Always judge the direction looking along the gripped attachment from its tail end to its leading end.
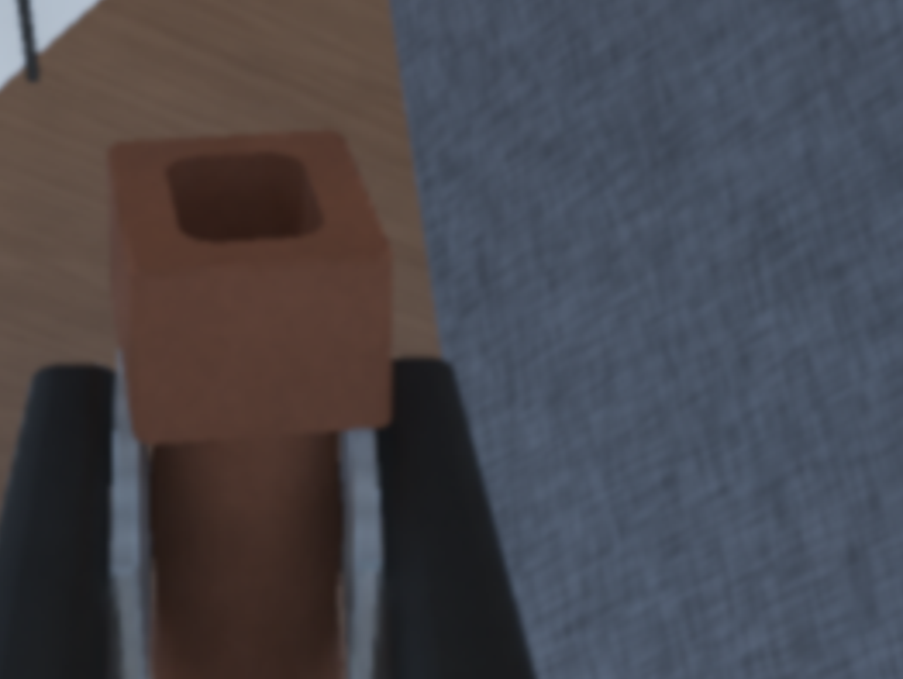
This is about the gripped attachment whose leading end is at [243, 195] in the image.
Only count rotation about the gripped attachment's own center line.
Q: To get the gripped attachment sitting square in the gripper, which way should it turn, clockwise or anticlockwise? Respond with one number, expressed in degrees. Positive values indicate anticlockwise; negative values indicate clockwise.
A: 7

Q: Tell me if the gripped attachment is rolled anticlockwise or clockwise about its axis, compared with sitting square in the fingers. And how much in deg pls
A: 7° clockwise
